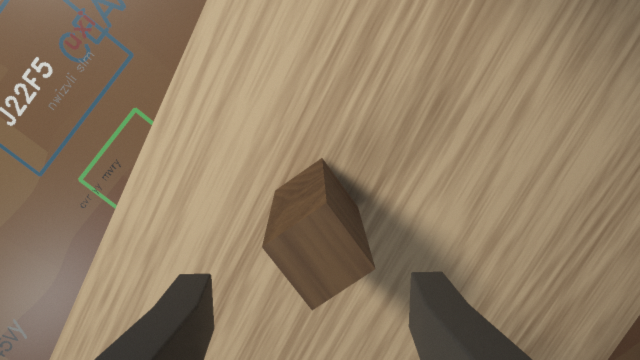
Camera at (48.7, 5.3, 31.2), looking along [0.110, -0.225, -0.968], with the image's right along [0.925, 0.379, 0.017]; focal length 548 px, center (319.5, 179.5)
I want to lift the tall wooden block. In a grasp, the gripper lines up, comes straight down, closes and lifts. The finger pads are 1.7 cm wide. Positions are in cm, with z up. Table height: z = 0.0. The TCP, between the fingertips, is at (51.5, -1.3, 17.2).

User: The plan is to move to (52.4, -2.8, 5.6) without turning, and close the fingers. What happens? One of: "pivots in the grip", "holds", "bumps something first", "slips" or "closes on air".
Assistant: holds

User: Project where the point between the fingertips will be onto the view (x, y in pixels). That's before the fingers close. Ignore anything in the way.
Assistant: (317, 225)

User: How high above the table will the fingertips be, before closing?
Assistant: 5.6 cm
